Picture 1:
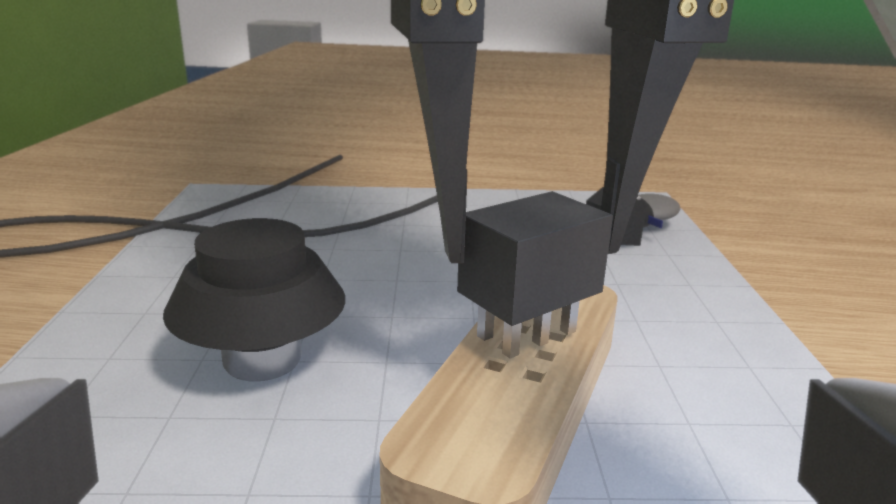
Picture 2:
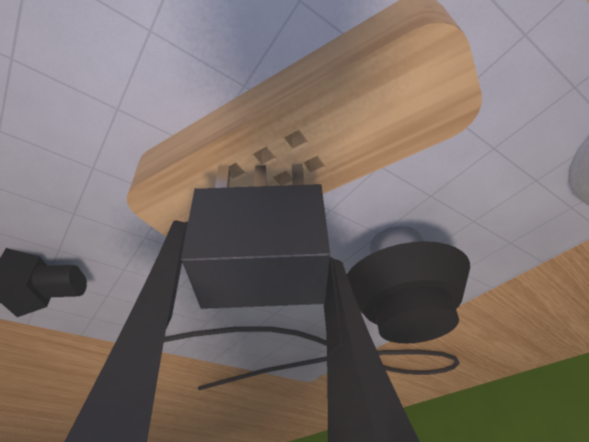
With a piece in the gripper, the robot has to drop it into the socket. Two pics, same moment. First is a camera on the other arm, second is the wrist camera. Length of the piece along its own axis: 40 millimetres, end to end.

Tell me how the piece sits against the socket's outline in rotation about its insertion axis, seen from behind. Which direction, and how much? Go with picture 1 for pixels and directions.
Clockwise, 30.2 degrees

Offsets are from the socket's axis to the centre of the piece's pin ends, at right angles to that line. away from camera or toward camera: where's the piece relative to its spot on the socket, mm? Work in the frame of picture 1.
away from camera, 6.1 mm

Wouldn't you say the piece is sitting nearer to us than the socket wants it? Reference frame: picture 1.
No

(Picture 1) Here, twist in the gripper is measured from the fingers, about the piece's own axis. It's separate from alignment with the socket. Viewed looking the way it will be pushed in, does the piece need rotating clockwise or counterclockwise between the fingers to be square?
clockwise

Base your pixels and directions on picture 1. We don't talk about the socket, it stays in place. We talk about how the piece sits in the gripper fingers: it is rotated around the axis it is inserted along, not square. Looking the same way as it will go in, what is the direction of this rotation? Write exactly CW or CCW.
CCW
